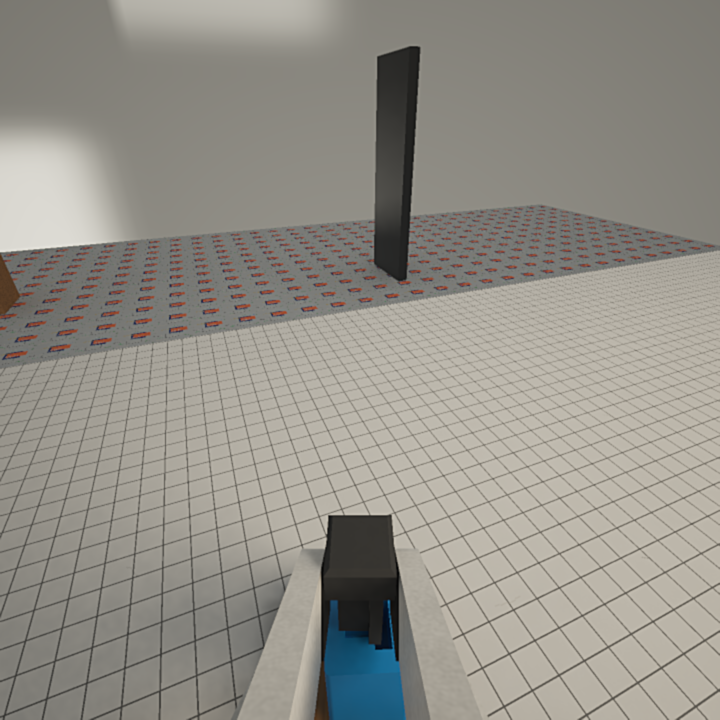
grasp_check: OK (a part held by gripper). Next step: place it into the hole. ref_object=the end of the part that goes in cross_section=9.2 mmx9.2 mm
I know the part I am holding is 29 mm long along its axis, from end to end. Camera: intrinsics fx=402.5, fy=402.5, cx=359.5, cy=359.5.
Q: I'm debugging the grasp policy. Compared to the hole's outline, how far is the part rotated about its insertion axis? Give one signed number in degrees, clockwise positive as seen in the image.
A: 3°
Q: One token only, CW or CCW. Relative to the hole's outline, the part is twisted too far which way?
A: CW
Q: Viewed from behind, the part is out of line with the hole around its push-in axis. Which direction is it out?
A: Clockwise
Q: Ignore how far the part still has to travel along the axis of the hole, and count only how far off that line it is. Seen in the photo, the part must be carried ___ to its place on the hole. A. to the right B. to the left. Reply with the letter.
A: A
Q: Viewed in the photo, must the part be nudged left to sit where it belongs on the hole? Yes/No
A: No
